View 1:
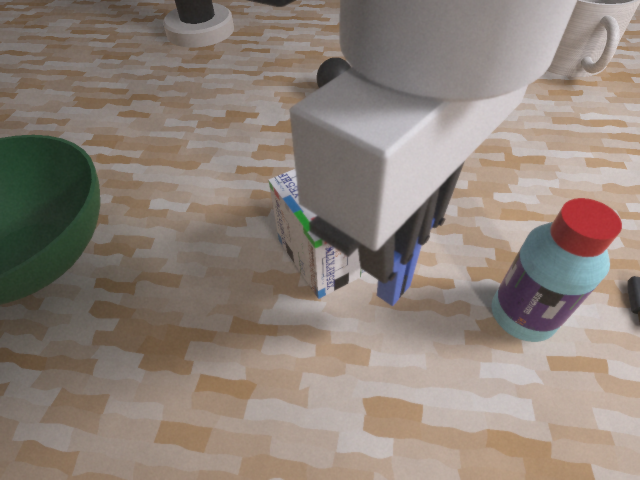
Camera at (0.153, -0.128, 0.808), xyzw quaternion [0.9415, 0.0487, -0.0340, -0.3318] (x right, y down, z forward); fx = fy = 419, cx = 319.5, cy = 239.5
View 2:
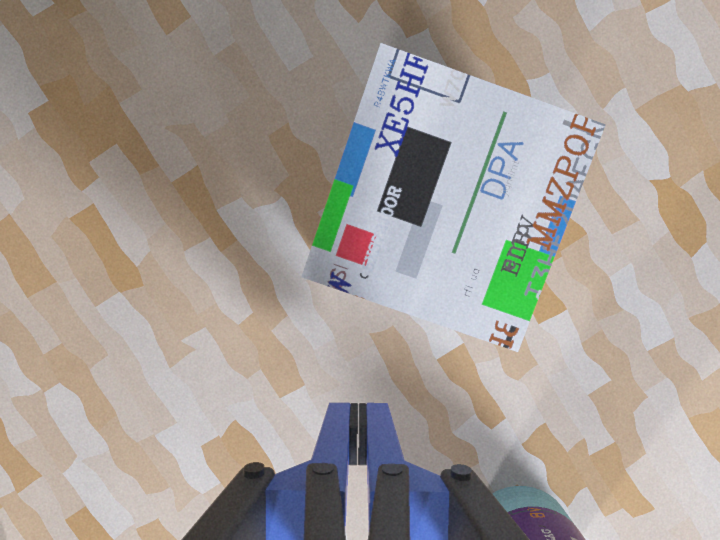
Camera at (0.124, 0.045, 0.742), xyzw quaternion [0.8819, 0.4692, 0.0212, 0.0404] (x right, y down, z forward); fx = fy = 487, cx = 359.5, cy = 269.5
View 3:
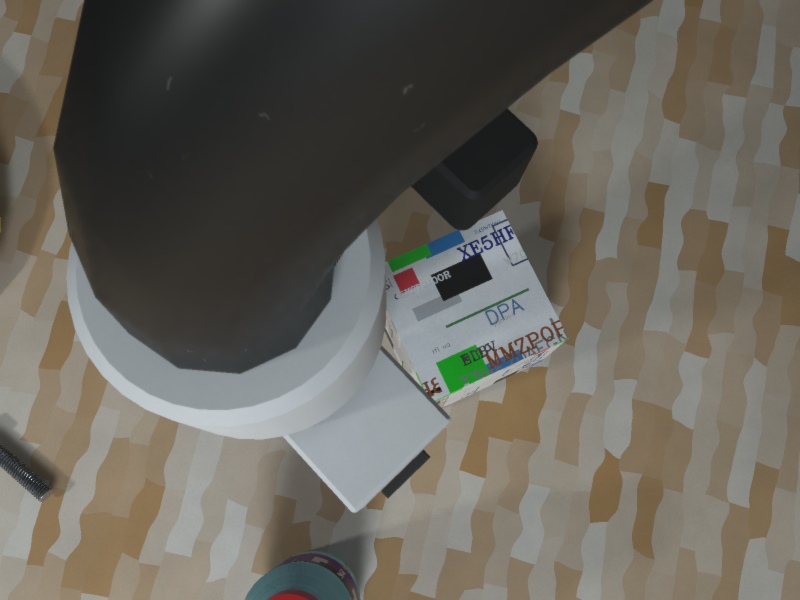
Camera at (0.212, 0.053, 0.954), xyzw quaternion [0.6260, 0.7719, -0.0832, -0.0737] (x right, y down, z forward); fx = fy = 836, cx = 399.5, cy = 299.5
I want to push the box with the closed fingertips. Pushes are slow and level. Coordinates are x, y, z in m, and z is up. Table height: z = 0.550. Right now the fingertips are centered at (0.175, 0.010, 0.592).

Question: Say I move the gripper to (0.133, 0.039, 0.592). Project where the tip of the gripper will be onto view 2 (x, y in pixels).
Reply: (359, 261)

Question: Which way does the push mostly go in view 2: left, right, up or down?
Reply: up

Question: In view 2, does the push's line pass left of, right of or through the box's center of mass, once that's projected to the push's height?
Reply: Left of it

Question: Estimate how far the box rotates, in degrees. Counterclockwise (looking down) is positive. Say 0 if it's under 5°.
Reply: -11

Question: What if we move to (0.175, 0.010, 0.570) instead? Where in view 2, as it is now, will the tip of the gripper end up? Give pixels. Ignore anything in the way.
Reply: (358, 395)
